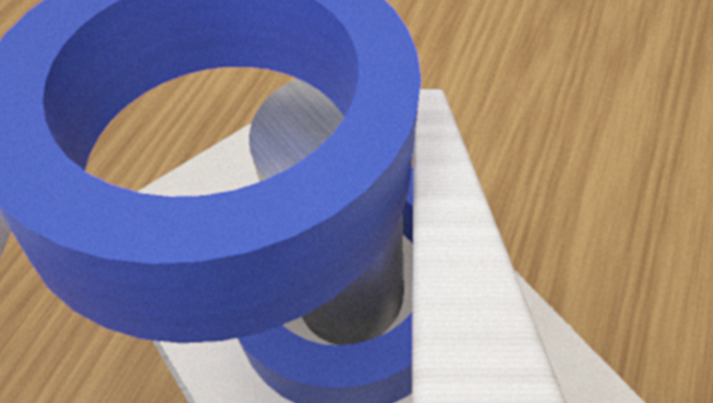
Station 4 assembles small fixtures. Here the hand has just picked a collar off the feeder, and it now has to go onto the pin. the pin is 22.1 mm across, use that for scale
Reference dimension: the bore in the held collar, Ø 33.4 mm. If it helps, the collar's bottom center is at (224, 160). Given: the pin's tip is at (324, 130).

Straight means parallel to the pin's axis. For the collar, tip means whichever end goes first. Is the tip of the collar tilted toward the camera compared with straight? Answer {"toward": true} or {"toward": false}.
{"toward": true}
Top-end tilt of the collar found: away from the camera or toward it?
The top end is tilted 3° away from the camera.
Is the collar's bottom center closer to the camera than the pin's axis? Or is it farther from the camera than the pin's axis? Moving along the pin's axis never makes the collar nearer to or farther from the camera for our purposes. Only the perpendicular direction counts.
Closer
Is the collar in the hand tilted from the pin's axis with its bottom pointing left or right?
Left
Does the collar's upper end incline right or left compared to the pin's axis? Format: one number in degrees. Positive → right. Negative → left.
5
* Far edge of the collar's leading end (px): (201, 37)
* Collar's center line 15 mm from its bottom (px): (209, 78)
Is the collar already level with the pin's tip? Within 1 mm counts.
No
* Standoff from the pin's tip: 9.0 mm
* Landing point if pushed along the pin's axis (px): (237, 197)
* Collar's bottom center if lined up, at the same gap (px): (318, 91)
